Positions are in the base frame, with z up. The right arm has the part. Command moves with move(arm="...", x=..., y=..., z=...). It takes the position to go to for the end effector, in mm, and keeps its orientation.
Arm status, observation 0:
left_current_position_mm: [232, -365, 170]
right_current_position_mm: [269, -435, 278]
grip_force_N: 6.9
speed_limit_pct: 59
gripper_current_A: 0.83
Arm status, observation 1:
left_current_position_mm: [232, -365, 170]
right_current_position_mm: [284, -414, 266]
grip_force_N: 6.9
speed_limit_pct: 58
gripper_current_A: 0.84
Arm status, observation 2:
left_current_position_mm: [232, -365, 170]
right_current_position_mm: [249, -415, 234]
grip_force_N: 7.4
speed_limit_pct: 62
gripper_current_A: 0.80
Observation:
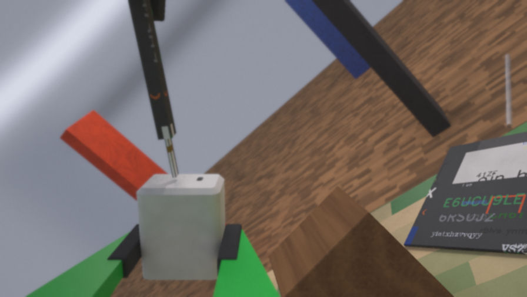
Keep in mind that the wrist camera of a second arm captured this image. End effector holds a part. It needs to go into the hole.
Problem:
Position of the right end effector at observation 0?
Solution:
[269, -435, 278]
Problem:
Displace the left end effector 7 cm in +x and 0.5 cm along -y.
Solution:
move(arm="left", x=302, y=-370, z=170)
